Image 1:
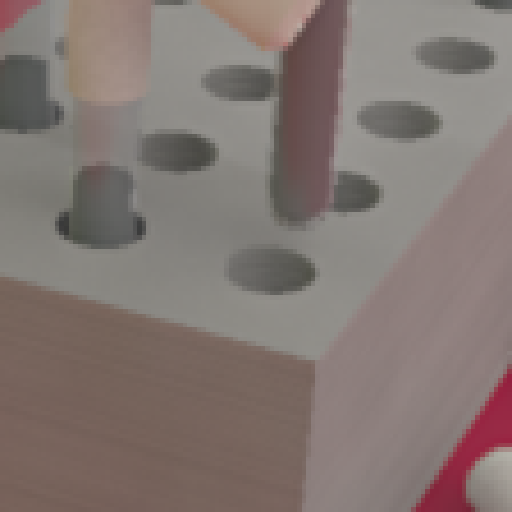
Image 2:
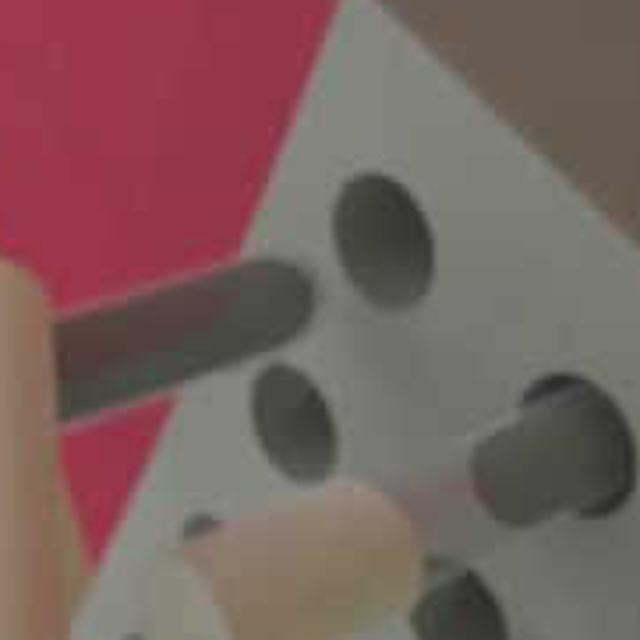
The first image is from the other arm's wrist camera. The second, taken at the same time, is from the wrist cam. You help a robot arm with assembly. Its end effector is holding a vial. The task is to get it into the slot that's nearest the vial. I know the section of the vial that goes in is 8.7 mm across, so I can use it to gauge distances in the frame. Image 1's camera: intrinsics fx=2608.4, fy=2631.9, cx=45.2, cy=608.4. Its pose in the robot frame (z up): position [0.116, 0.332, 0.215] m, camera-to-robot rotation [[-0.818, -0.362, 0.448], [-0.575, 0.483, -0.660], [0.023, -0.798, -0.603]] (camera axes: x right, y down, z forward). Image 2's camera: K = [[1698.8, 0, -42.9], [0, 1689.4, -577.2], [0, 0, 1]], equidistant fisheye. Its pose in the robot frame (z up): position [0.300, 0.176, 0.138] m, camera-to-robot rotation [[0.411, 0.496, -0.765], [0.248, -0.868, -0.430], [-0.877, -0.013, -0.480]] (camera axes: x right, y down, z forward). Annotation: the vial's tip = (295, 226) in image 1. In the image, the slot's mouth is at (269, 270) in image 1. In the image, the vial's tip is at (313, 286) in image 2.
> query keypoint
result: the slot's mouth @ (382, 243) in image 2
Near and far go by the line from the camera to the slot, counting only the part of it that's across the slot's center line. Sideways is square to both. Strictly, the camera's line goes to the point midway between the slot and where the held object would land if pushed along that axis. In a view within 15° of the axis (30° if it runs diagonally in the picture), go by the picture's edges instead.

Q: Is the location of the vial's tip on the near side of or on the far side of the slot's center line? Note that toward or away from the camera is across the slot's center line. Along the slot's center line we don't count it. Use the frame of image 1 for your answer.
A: far side
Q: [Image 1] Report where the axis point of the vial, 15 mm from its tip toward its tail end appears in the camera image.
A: (306, 116)
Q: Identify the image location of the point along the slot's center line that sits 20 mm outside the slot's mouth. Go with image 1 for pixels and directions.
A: (282, 124)
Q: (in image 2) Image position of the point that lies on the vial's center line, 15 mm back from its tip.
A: (153, 341)
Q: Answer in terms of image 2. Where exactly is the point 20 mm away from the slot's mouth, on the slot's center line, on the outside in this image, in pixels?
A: (171, 314)
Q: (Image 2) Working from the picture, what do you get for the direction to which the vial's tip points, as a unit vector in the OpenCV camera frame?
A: [0.88, -0.01, 0.47]
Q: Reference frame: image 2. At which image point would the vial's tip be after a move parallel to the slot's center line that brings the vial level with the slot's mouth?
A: (354, 271)
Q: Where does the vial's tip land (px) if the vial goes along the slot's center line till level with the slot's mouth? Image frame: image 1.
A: (292, 256)
